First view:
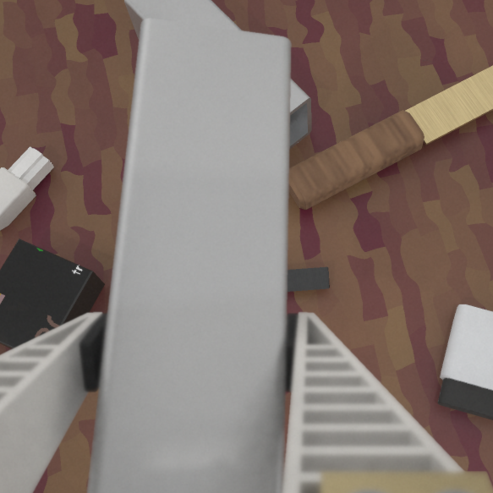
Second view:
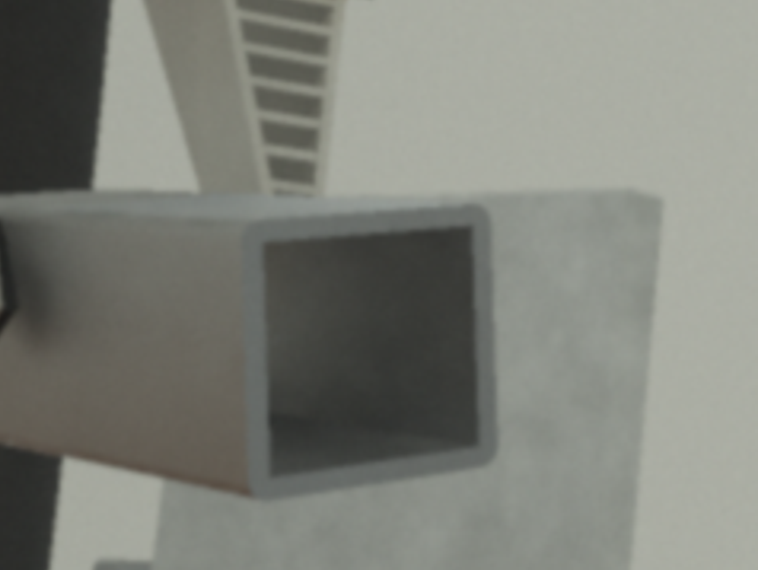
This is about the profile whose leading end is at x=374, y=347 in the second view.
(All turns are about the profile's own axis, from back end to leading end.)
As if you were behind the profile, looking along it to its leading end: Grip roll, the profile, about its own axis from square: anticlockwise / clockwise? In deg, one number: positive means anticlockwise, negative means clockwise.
-11
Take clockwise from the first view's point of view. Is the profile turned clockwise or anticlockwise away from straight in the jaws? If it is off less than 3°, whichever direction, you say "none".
clockwise
